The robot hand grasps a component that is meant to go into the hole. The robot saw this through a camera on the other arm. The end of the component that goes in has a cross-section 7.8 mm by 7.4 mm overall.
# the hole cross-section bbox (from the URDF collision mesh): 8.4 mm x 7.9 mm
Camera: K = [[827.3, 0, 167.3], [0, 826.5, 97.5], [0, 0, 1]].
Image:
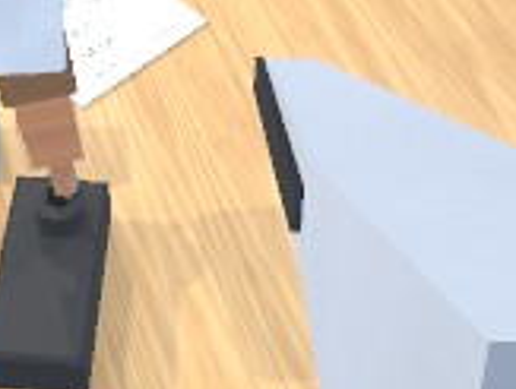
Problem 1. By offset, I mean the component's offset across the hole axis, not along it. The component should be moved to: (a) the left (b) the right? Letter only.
a
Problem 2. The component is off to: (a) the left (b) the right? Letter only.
b
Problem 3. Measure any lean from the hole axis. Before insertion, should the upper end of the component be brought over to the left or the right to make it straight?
right
